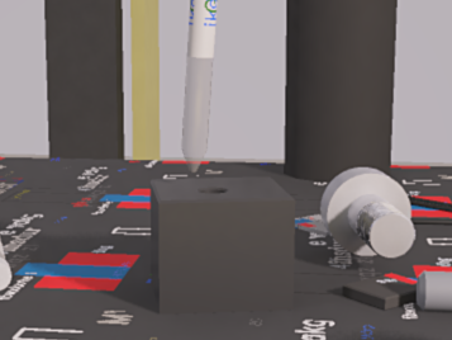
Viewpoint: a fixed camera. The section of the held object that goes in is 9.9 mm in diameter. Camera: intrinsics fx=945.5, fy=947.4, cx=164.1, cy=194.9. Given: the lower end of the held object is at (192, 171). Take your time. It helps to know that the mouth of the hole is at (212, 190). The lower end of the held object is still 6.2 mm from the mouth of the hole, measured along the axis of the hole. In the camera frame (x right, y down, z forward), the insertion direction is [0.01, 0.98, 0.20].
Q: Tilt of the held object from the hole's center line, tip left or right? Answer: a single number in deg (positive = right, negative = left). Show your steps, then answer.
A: Tip at (192, 171)
50 mm back along its center line: (201, 41)
If it were straight, that would be at (192, 40)
The difference has a component of 8.4 px right
At about 2.66 px/mm, that's 8.4 / 2.66 = 3.2 mm
Its upper end leans asin(3.2 / 50) = 4° that way, so its tip points left
=> -4
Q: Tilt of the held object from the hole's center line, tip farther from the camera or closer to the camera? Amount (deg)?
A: 1° farther
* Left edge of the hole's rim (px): (198, 190)
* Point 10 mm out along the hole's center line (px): (212, 164)
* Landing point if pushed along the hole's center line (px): (192, 187)
